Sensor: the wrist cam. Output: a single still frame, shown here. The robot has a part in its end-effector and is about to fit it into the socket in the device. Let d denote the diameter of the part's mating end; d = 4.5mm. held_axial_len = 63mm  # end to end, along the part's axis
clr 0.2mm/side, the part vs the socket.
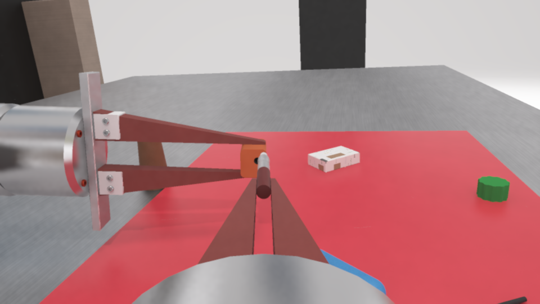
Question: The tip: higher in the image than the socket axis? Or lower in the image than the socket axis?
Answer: higher

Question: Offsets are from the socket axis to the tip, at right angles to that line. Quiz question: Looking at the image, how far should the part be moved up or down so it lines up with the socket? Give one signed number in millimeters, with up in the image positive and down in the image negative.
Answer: -9.3 mm

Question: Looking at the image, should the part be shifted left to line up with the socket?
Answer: Yes

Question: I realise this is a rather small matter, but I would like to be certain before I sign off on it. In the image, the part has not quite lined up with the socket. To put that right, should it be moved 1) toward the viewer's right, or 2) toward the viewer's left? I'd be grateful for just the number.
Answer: 2

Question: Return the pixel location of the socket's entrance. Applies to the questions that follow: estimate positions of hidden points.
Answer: (257, 160)

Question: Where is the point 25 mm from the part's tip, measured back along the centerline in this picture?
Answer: (263, 167)

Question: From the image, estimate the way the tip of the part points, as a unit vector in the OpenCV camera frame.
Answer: [-0.02, -0.25, 0.97]

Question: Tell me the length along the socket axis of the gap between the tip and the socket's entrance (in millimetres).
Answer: 21.4

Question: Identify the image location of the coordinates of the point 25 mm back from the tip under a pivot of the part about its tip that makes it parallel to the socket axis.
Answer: (263, 167)

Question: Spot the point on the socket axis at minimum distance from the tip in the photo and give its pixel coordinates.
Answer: (256, 170)

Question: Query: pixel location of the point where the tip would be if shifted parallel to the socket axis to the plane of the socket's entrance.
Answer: (263, 147)

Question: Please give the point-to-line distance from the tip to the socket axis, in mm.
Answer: 10.2
